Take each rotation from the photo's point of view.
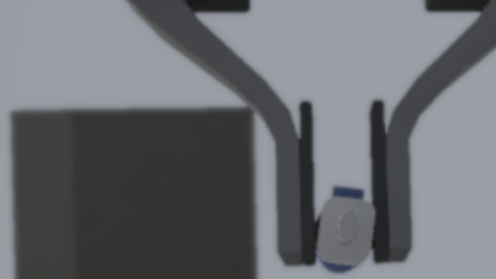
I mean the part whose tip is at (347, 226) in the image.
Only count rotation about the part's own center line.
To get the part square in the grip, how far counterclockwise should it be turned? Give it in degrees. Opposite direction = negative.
+9

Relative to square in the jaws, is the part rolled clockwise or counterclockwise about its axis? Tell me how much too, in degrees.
9 deg clockwise
